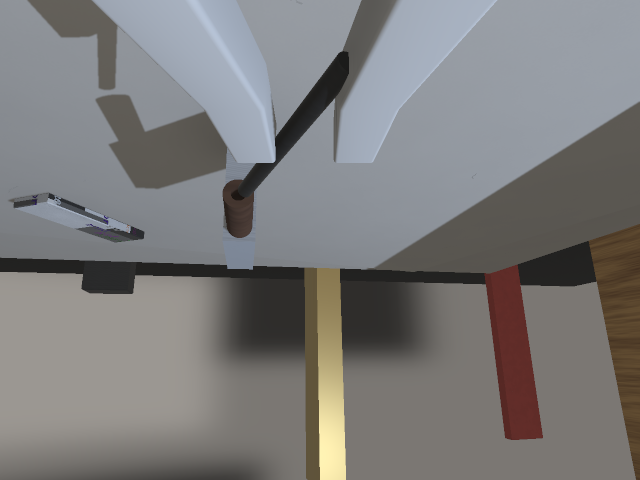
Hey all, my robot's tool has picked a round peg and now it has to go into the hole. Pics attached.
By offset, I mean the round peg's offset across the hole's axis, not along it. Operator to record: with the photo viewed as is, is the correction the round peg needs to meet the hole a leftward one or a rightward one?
Leftward
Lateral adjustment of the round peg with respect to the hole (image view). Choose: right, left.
Left
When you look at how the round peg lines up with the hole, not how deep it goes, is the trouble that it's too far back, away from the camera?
No
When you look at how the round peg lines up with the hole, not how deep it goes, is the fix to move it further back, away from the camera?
Yes
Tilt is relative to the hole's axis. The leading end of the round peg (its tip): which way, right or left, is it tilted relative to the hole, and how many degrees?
Left, 17°
